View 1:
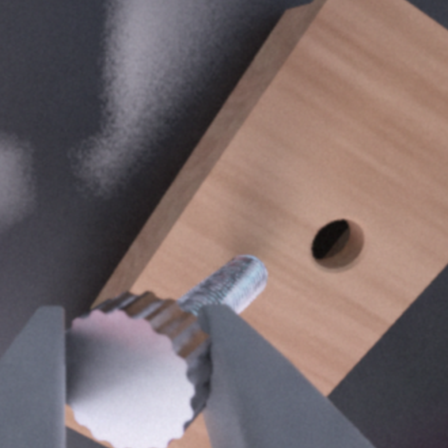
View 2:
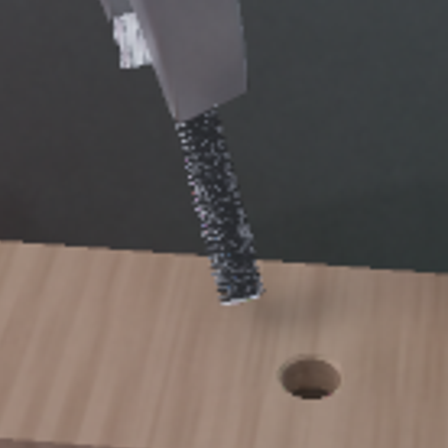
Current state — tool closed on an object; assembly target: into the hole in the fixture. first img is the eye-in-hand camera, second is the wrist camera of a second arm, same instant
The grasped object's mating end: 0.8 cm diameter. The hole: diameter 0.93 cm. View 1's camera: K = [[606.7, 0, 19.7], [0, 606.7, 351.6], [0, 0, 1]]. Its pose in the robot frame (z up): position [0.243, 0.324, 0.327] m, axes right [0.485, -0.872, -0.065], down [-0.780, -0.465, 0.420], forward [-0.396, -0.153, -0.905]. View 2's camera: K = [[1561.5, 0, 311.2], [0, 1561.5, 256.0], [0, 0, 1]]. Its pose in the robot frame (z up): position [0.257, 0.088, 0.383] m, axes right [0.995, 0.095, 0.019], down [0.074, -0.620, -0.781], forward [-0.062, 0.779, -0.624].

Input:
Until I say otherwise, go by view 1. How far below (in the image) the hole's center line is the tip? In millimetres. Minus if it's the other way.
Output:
5
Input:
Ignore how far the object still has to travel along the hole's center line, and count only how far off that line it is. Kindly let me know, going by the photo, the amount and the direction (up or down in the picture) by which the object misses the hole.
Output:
Down, 5 mm
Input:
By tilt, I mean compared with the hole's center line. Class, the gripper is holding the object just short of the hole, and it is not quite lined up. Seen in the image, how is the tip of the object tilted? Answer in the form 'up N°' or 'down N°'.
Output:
up 2°
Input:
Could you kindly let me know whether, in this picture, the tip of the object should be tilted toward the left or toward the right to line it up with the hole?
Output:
The tip should be tilted toward the left.
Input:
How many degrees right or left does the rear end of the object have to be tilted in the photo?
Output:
33° right.
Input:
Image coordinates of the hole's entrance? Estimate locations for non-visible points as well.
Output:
[339, 245]
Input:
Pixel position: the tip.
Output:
[246, 275]
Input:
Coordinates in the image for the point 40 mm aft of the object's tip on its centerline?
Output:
[147, 359]
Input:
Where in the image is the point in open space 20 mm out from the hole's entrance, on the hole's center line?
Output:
[393, 279]
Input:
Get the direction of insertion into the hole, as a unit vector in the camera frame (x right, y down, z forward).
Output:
[0.06, -0.42, 0.91]
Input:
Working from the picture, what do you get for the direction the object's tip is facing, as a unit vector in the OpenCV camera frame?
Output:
[0.59, -0.37, 0.72]
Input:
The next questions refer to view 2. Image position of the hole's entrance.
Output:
[311, 375]
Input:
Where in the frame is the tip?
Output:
[242, 298]
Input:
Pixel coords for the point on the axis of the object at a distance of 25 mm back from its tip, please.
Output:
[205, 148]
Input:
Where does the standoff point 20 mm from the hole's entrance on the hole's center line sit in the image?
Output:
[313, 276]
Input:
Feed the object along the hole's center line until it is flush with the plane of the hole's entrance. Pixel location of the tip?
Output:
[243, 317]
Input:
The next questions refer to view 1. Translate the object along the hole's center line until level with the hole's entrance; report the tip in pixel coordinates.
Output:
[240, 268]
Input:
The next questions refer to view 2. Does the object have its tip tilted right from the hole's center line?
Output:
yes
